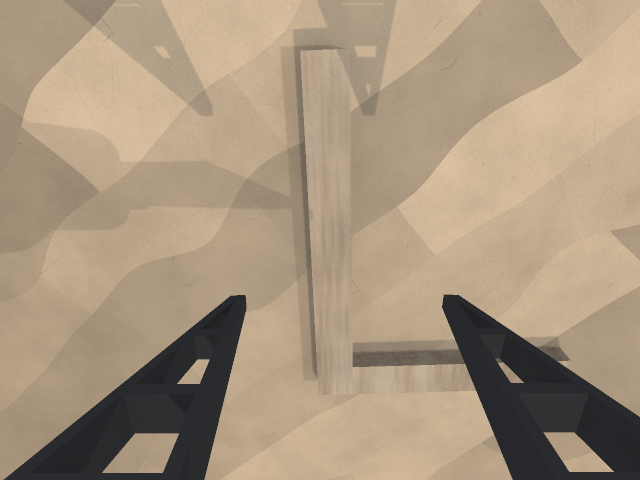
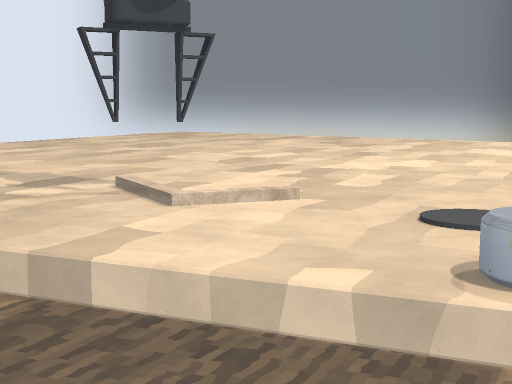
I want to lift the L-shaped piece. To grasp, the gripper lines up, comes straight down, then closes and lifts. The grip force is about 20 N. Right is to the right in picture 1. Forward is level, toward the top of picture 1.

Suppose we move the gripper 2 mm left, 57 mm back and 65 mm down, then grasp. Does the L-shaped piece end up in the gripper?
Yes.
